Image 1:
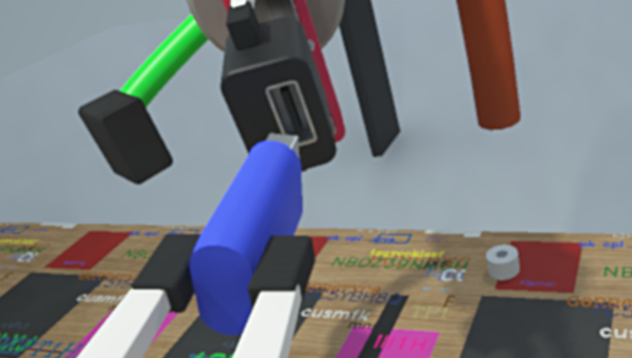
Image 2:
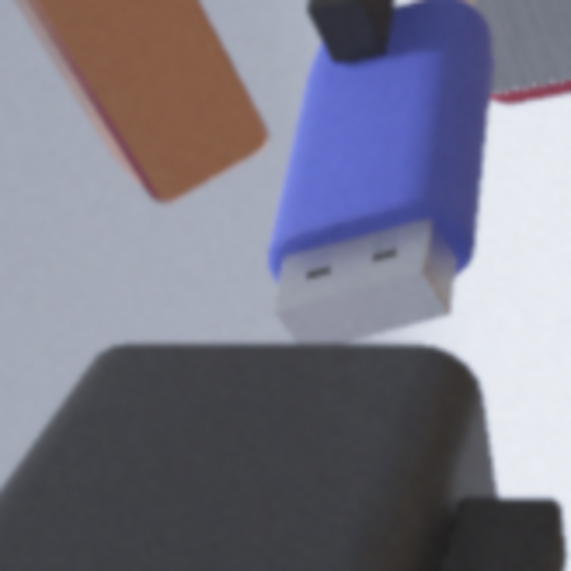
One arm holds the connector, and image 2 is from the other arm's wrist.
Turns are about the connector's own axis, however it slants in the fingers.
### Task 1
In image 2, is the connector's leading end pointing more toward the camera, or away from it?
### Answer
toward
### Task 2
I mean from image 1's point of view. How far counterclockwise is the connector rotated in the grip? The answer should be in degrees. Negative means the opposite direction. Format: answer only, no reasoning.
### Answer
-5
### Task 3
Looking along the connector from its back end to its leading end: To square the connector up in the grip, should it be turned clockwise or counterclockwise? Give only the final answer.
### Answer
counterclockwise
